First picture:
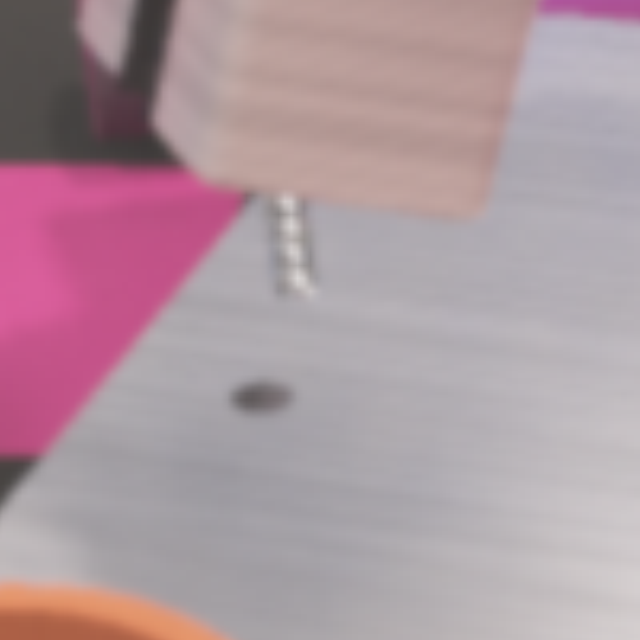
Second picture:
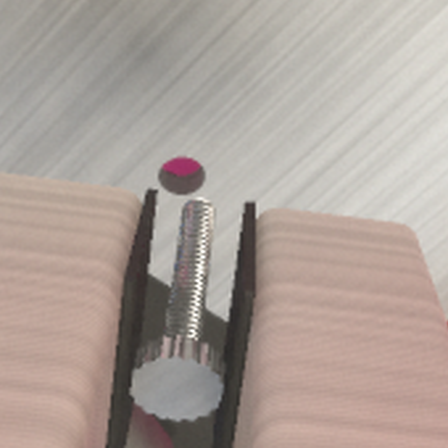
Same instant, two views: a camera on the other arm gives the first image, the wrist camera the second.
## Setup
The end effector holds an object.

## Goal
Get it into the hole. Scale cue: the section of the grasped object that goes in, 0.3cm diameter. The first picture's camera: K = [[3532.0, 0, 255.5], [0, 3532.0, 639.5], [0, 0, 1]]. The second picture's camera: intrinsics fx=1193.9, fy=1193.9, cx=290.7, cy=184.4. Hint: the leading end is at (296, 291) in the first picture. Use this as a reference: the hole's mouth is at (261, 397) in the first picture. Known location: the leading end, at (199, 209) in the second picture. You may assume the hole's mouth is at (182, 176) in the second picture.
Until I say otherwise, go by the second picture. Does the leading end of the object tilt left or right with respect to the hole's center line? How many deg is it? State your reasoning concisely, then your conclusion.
Leading end at (199, 209)
20 mm back along its center line: (177, 384)
If it were straight, that would be at (209, 375)
The difference has a component of 32.9 px left
At about 13.56 px/mm, that's 32.9 / 13.56 = 2.4 mm
Its back end leans asin(2.4 / 20) = 7° that way, so its leading end points right
Final answer: 7° right
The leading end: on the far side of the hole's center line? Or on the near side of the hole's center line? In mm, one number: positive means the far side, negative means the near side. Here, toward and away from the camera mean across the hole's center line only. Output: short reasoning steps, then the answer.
The second picture: leading end at (199, 209), hole at (182, 176)
The first picture: leading end at (296, 291), hole at (261, 397)
Let g be the gap along the axis, d the offset away from the second picture's camera, and s the offset to the right in the second picture
s ≈ 1.4 mm
In the second picture it looks 3.0 mm out along the axis: 0.59 g + 0.81 d - 0.01 s = 3.0
In the first picture it looks 7.0 mm out along the axis: 0.87 g - 0.18 d - 0.45 s = 7.0
Solving: g = 8.3 mm, d = -2.3 mm
Final answer: -2.3
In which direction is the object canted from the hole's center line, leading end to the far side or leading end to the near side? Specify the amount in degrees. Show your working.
If it were straight, the object would be seen about 38° from end-on
It's seen about 41° from end-on
Its back end leans 41 - 38 = 3° to the far side, so its leading end points to the near side
Final answer: 3° to the near side
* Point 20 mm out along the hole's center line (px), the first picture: (250, 127)
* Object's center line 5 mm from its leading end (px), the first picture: (287, 221)
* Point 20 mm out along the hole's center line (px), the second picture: (188, 322)
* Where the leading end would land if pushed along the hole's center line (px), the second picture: (195, 155)
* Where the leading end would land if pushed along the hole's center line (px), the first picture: (300, 398)
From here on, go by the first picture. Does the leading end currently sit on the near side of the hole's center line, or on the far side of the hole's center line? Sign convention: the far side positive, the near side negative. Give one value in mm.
-0.4
